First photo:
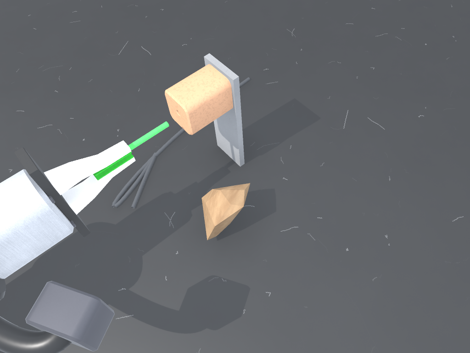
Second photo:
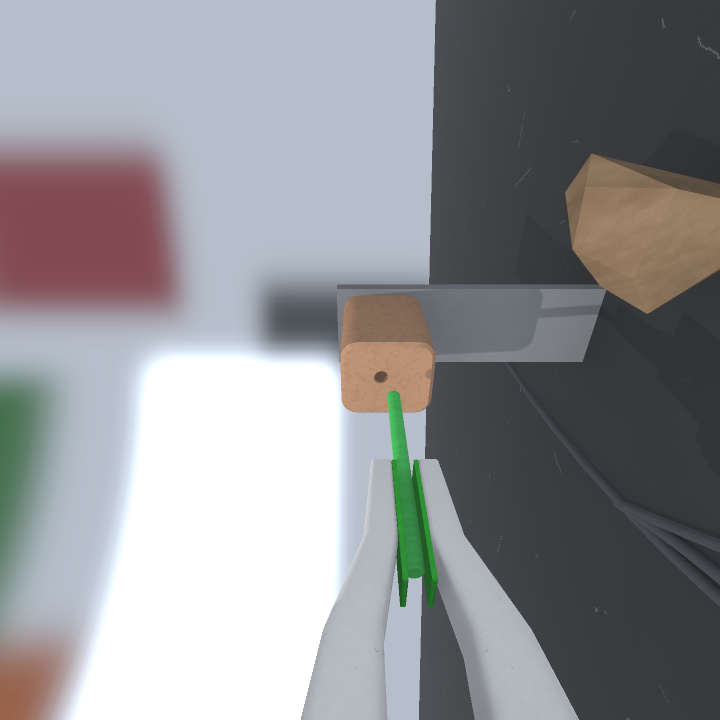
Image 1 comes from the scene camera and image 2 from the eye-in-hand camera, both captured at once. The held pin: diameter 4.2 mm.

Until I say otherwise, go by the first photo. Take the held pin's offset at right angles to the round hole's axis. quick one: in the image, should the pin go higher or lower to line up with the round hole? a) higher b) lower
a
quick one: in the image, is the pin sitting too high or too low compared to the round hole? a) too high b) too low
b
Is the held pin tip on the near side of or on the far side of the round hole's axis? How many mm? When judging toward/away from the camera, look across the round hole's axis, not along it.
far side, 2.4 mm
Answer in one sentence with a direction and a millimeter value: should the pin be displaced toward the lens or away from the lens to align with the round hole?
It should be displaced 2.4 mm toward the lens.
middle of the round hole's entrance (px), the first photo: (178, 113)
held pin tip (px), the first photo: (167, 123)
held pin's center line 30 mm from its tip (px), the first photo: (134, 145)
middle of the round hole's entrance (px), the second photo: (381, 377)
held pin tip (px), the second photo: (393, 395)
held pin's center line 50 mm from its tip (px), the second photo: (409, 529)
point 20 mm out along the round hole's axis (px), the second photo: (384, 414)
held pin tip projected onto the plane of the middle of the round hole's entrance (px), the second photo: (391, 377)
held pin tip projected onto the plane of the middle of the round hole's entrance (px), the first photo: (179, 116)
